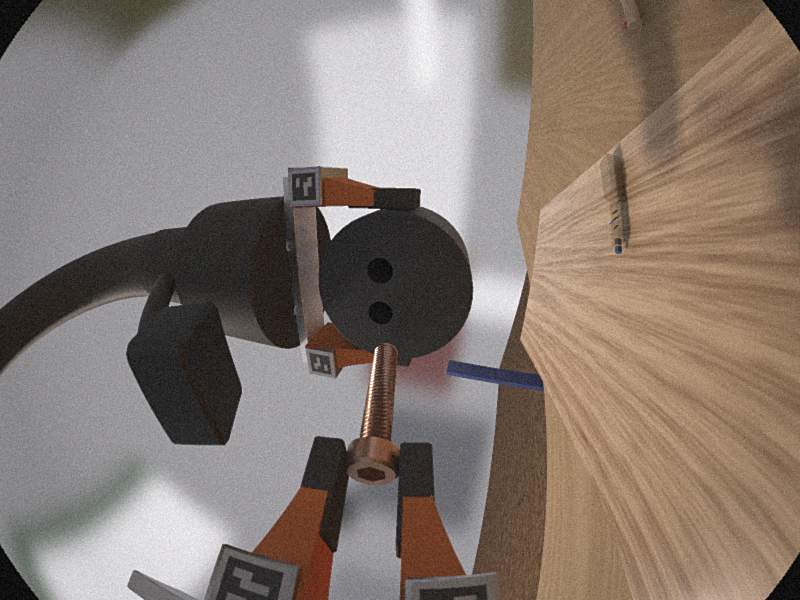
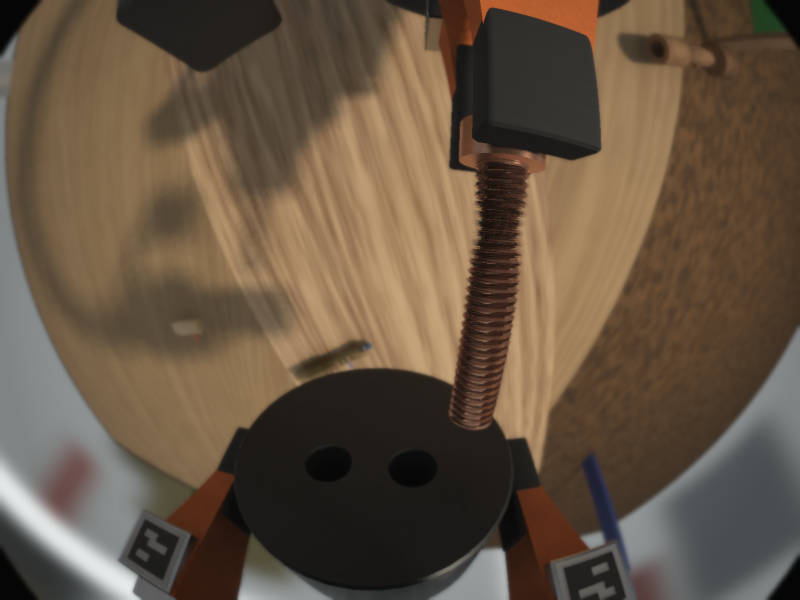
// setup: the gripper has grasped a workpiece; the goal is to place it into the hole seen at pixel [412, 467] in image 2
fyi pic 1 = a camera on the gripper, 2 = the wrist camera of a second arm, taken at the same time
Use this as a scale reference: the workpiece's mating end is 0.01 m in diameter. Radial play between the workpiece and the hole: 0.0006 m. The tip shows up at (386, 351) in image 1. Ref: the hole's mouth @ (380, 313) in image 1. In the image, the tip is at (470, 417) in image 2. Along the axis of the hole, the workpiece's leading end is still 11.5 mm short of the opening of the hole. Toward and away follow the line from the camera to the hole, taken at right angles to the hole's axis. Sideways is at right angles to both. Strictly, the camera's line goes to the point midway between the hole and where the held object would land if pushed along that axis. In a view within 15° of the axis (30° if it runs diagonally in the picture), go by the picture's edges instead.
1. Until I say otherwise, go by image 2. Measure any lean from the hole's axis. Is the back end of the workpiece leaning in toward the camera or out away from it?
away
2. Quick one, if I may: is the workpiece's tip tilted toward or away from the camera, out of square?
Toward
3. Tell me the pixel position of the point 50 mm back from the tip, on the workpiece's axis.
(502, 168)
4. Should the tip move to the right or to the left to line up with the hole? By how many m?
left, 0.0112 m
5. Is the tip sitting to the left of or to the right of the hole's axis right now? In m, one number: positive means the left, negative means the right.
-0.0112
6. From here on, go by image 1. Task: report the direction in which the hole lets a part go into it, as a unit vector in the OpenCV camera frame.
[0.17, -0.39, 0.90]
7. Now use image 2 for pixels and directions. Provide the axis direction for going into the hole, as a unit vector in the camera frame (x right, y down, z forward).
[0.00, 0.92, 0.40]
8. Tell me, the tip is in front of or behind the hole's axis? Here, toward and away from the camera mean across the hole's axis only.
behind
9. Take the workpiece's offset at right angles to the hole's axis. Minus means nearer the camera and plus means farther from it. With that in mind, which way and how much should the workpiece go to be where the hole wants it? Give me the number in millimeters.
-7.1 mm
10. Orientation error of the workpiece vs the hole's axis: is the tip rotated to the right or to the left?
left
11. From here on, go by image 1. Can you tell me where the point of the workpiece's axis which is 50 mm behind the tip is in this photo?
(374, 449)
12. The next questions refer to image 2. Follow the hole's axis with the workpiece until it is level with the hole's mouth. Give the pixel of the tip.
(463, 448)
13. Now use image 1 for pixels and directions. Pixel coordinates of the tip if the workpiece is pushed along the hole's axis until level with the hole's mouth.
(391, 338)
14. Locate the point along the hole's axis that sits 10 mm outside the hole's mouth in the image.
(374, 323)
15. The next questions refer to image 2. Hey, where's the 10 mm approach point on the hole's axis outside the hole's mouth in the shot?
(413, 440)
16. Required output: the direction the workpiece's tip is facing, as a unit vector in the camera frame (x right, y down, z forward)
[-0.06, 0.96, 0.27]
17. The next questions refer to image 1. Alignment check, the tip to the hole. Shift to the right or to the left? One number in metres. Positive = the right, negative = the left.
-0.0093
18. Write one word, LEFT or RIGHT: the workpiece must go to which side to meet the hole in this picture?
LEFT
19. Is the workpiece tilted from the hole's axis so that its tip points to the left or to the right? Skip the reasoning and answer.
left
